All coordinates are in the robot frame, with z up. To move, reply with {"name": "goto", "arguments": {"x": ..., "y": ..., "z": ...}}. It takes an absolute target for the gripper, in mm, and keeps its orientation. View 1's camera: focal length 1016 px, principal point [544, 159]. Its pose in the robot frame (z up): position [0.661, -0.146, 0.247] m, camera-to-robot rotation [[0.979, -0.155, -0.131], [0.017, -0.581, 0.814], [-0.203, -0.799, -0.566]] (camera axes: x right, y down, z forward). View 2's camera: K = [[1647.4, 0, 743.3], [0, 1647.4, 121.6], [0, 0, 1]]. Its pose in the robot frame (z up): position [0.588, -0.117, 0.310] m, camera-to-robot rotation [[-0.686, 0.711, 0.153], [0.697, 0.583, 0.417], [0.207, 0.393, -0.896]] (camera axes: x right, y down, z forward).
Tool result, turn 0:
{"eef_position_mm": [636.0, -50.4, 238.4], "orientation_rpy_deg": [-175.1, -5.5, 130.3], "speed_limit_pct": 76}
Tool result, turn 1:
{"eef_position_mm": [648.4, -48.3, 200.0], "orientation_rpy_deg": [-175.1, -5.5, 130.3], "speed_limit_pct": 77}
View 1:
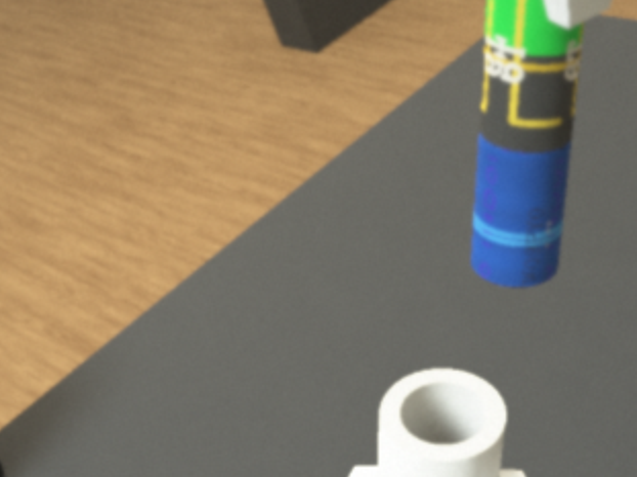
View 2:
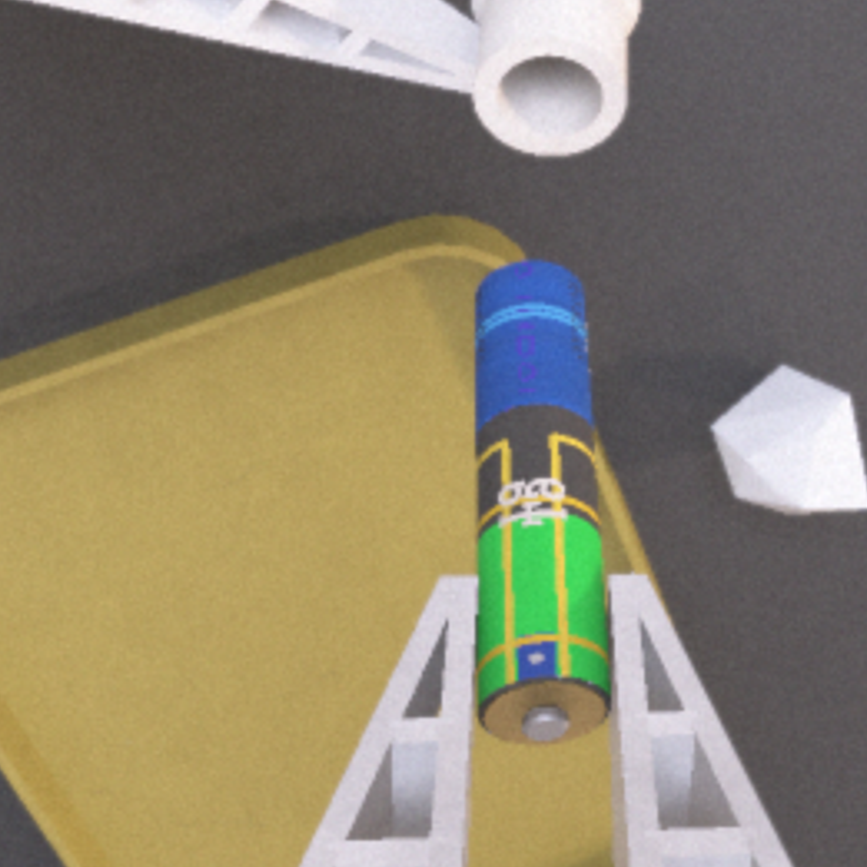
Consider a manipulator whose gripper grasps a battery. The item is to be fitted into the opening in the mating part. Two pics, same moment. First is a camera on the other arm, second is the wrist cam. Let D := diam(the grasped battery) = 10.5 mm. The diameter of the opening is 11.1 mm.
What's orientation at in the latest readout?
[-175.1, -5.5, 130.3]

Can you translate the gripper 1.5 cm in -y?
{"name": "goto", "arguments": {"x": 648.4, "y": -63.3, "z": 200.0}}

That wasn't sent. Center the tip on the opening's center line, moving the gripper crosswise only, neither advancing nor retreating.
{"name": "goto", "arguments": {"x": 641.8, "y": -52.9, "z": 202.5}}

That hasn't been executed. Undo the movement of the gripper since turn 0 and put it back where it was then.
{"name": "goto", "arguments": {"x": 636.0, "y": -50.4, "z": 238.4}}
